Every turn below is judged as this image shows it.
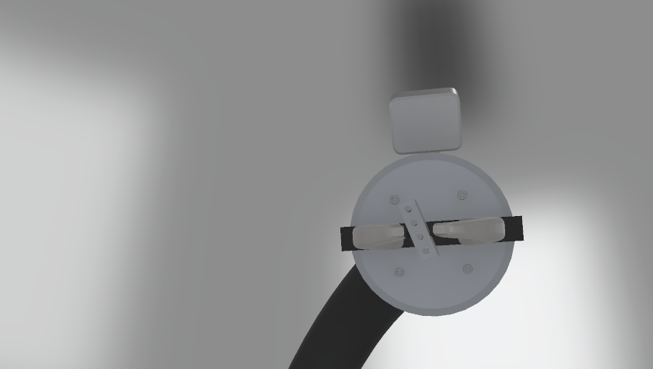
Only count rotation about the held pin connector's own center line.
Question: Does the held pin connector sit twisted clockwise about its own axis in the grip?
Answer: No
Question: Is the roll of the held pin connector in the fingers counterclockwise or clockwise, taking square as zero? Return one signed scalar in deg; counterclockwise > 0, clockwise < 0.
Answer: +19
